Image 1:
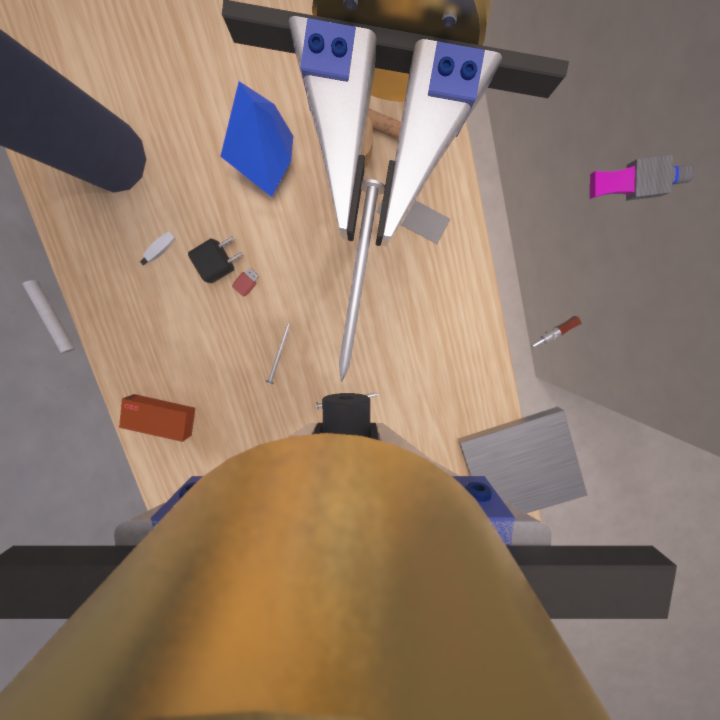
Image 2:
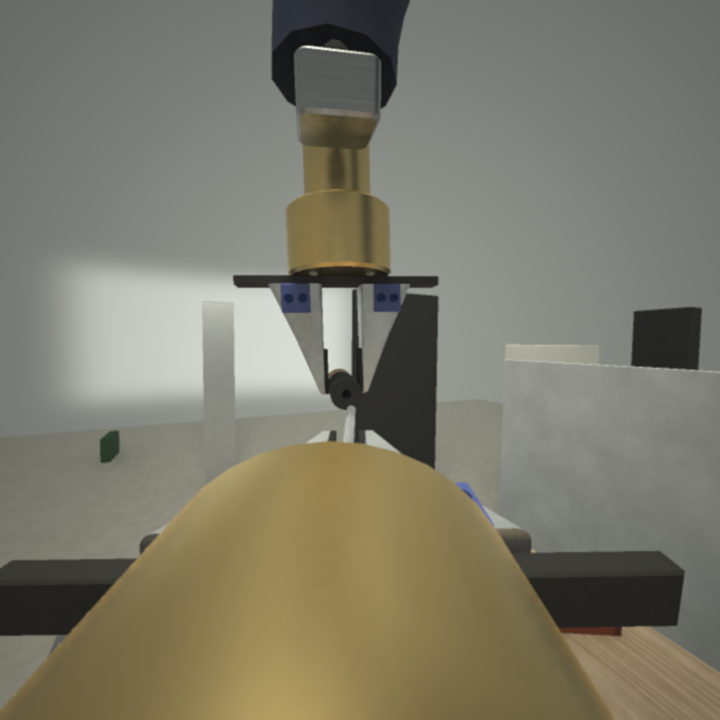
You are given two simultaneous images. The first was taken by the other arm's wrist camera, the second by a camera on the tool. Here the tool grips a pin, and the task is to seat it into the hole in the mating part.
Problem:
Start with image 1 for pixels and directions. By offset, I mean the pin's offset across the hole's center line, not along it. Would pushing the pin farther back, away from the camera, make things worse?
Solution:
Yes
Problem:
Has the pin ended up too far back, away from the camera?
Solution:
Yes
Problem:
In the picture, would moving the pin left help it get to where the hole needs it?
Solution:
No
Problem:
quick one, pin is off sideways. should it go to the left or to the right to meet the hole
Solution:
to the right
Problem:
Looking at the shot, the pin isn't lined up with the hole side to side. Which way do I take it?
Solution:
Right
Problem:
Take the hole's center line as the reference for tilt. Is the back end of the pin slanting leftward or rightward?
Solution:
It slants rightward.
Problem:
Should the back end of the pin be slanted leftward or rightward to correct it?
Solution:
It should be slanted leftward.
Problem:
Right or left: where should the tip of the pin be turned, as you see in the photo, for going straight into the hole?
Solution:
right
